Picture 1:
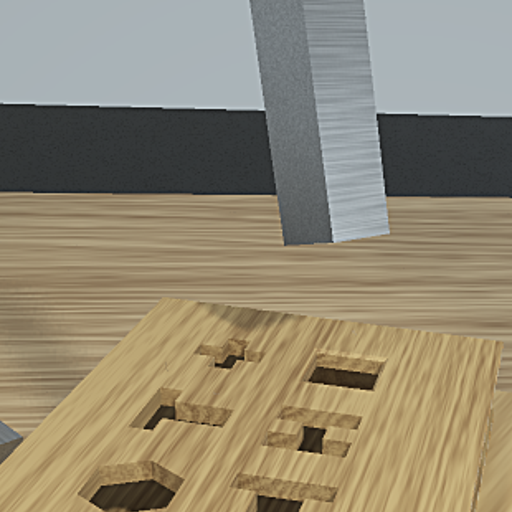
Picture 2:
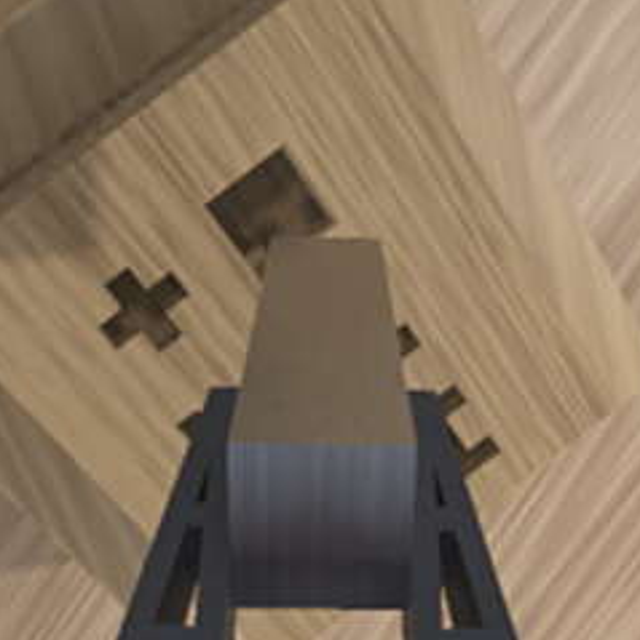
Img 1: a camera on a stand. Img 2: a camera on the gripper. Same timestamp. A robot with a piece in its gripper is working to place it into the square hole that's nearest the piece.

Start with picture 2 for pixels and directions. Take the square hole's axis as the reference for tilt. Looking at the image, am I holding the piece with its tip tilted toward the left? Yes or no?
No
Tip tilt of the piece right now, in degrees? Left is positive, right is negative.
-18°
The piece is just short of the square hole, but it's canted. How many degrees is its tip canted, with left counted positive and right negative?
-18°
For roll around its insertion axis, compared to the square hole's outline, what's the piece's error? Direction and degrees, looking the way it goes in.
Clockwise 35°
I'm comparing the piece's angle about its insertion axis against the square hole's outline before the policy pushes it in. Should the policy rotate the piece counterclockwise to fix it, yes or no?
Yes.
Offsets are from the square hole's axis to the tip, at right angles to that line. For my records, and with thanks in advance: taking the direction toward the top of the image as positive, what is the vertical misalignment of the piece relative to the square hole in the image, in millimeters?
-3.8 mm
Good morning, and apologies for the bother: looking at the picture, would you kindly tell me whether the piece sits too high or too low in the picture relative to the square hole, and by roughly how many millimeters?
Too low, by 3.8 mm
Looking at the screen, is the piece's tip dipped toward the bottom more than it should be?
Yes
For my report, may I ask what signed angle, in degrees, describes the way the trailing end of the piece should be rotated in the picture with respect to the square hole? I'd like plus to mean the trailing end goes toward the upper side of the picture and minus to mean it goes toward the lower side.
-5°
